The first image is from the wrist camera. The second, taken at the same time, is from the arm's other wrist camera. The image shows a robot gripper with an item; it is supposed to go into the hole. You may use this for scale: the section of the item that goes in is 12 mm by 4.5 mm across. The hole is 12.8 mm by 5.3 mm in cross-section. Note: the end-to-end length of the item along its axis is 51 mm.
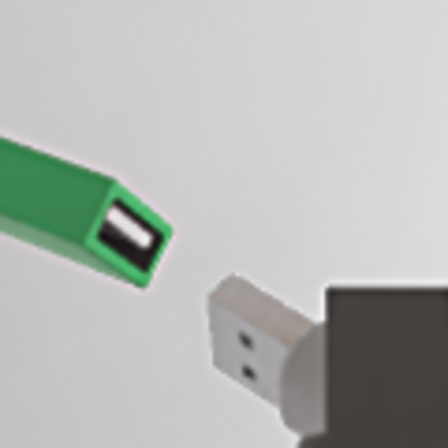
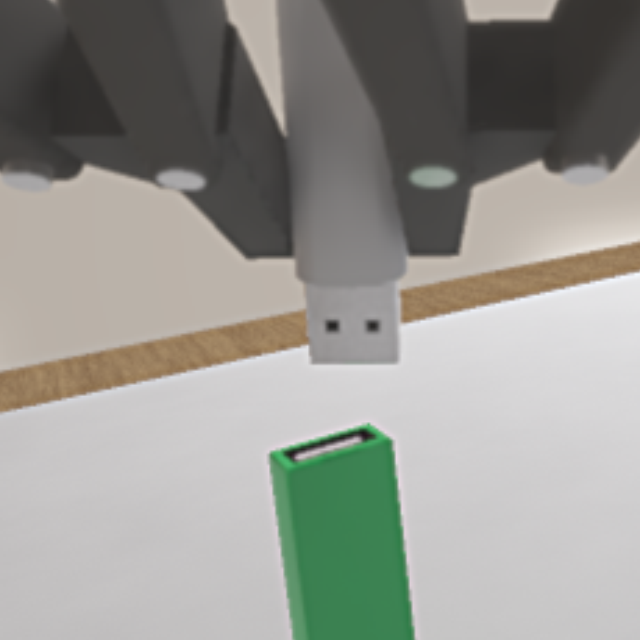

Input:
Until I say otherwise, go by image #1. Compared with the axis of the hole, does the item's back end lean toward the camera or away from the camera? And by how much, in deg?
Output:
toward, 1.5 degrees

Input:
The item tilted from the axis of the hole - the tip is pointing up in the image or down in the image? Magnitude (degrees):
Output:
up, 9.1 degrees

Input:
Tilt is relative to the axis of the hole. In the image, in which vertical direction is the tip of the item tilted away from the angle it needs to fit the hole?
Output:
Up

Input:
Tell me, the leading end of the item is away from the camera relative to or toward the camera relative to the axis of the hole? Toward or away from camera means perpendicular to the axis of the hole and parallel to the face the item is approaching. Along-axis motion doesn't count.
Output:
away

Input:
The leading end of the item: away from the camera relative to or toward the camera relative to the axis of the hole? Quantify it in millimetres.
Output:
away, 3 mm

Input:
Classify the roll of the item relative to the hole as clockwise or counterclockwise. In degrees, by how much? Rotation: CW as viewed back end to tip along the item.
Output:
clockwise, 30.2 degrees

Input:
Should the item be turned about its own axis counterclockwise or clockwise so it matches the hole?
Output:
counterclockwise

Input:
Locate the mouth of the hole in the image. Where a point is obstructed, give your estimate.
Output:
(131, 237)

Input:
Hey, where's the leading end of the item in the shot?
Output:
(222, 320)

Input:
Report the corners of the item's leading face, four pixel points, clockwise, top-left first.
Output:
(204, 294), (232, 270), (238, 343), (212, 367)

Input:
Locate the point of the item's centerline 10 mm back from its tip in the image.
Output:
(291, 364)

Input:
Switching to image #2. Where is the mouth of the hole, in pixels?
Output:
(330, 444)

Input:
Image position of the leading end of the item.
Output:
(356, 357)

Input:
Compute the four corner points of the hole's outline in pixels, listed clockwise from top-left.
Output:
(280, 451), (365, 427), (380, 437), (293, 463)

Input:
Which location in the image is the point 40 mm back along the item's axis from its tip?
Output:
(340, 62)

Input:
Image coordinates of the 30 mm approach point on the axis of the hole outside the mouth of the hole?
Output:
(304, 234)

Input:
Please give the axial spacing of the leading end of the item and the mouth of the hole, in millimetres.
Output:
13 mm

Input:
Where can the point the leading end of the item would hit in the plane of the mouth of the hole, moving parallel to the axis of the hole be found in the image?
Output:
(367, 447)

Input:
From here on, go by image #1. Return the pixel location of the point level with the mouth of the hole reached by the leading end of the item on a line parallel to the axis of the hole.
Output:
(129, 282)

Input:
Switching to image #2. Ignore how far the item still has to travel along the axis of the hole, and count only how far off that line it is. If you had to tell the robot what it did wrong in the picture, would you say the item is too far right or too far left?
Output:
I'd say it's too far right.

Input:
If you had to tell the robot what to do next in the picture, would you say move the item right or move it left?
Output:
I'd say move it left.

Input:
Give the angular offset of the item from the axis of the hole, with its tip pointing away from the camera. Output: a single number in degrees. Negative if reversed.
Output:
8.8

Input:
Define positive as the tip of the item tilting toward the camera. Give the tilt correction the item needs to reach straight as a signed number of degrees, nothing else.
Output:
8.8

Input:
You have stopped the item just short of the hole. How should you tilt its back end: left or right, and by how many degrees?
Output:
Left, 2.9°

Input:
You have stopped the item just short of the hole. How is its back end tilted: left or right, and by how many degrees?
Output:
Right, 2.9°
